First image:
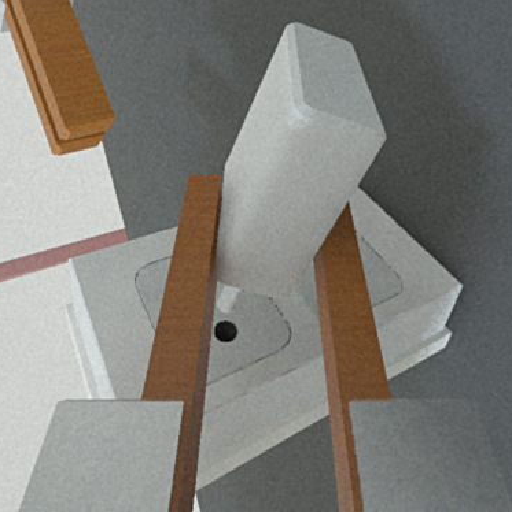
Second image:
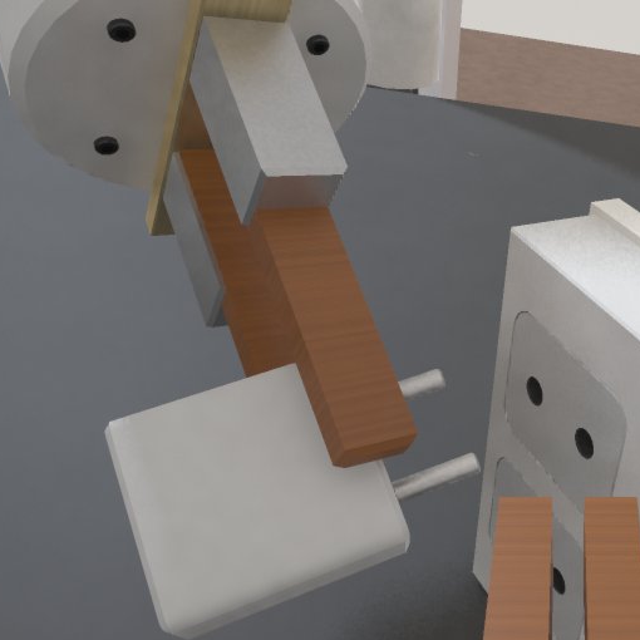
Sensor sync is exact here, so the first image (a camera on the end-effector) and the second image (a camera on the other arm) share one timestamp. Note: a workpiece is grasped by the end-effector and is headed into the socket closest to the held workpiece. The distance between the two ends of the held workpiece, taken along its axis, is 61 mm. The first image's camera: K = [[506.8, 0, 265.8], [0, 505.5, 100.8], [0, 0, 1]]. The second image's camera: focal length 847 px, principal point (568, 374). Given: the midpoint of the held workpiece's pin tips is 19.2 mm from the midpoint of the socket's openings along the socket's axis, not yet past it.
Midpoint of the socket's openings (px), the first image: (210, 303)
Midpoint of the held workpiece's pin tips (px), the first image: (227, 274)
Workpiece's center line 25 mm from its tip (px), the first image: (264, 201)
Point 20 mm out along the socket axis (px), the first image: (215, 251)
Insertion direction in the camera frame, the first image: [-0.12, 0.86, 0.49]
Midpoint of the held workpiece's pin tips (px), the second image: (459, 419)
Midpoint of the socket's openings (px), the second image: (558, 416)
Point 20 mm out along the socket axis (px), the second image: (473, 441)
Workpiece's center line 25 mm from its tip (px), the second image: (337, 463)
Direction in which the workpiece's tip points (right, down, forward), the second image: [0.90, -0.32, 0.30]
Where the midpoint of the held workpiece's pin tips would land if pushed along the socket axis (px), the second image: (540, 397)
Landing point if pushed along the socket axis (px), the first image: (221, 324)

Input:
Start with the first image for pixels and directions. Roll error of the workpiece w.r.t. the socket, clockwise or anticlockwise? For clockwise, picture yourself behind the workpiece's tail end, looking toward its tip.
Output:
Clockwise

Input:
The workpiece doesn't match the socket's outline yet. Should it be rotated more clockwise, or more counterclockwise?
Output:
It should be rotated more counterclockwise.

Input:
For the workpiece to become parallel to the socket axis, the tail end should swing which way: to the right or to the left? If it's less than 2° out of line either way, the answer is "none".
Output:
Left

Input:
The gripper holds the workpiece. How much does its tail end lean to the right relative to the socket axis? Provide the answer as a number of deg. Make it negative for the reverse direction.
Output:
+15

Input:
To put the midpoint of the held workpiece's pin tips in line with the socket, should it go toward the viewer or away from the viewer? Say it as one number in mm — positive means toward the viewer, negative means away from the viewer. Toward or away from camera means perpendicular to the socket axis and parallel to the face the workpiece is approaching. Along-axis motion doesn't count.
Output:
-6

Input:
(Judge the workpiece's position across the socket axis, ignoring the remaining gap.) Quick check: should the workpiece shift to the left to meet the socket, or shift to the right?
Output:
It should shift to the left.
